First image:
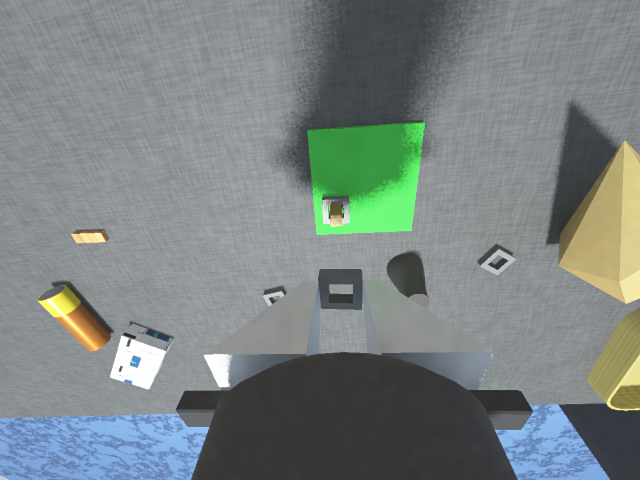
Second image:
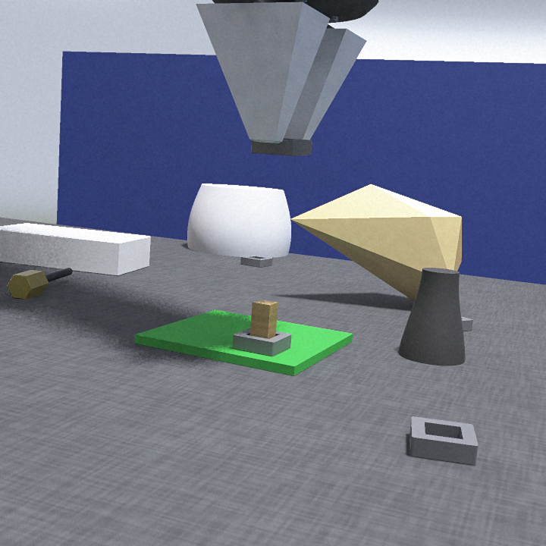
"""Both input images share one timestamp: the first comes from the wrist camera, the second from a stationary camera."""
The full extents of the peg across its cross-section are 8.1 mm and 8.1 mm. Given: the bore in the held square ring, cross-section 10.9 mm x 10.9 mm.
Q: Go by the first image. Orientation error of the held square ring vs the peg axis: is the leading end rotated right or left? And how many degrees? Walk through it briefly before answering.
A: Leading end at (341, 284)
10 mm back along its center line: (340, 300)
If it were straight, that would be at (341, 300)
The difference has a component of 1.6 px left
At about 2.36 px/mm, that's 1.6 / 2.36 = 0.7 mm
Its rear end leans asin(0.7 / 10) = 4° that way, so its leading end points right
=> right, 4 deg
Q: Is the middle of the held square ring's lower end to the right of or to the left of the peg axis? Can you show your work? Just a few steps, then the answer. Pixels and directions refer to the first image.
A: Leading end at (341, 284), peg at (336, 220)
Gap along the axis ≈ 60.8 mm
Pushed straight on, it lands at (338, 222)
Its miss has a component of 2.0 px right
Scale that way ≈ 1.53 px/mm
Offset = 2.0 / 1.53 = 1.3 mm
=> right
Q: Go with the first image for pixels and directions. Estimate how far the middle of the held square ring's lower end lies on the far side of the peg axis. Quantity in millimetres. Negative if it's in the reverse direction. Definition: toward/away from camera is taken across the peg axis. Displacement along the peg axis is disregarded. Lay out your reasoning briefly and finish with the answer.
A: The first image: leading end at (341, 284), peg at (336, 220)
The second image: leading end at (281, 154), peg at (265, 302)
Let g be the gap along the axis, d the offset away from the first image's camera, and s the offset to the right in the first image
s ≈ 1.3 mm
In the first image it looks 29.3 mm out along the axis: 0.46 g + 0.89 d - 0.01 s = 29.3
In the second image it looks 59.9 mm out along the axis: 0.98 g - 0.08 d + 0.17 s = 59.9
Solving: g = 61.0 mm, d = 1.4 mm
=> 1.4
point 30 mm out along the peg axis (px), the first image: (337, 245)
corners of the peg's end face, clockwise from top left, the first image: (329, 215), (342, 214), (342, 225), (330, 226)
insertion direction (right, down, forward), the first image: [0.04, -0.52, 0.85]
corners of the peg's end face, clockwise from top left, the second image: (252, 302), (260, 299), (278, 302), (270, 305)
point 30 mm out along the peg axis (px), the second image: (271, 230)
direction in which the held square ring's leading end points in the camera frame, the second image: [-0.05, 0.98, 0.21]
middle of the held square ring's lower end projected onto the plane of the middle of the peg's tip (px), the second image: (269, 302)
